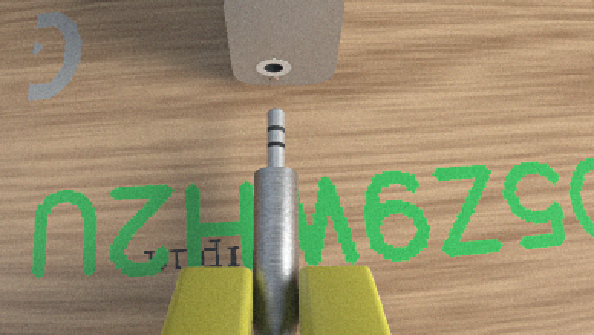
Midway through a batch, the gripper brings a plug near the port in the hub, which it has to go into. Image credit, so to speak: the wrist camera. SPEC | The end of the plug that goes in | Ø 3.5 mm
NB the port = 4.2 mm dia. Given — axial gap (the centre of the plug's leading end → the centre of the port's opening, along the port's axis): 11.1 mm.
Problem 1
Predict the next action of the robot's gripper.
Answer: Move the plug 0.0019 m away from the camera. Then guide it straight in.

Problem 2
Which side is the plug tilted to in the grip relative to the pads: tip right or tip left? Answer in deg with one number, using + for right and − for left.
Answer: +1

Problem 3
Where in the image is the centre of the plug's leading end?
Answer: (275, 110)

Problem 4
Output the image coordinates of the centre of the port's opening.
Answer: (273, 67)

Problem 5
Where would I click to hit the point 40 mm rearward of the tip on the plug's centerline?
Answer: (275, 305)

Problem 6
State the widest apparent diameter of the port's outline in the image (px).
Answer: 19 px

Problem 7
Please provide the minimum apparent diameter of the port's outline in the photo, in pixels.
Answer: 9 px

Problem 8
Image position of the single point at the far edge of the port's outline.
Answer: (273, 72)

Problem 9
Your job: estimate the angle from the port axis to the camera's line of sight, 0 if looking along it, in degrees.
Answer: 61°

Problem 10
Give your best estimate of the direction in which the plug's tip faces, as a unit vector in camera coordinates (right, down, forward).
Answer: [0.01, -0.93, 0.37]

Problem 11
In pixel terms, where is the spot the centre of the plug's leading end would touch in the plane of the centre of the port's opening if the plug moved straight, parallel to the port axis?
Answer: (275, 63)
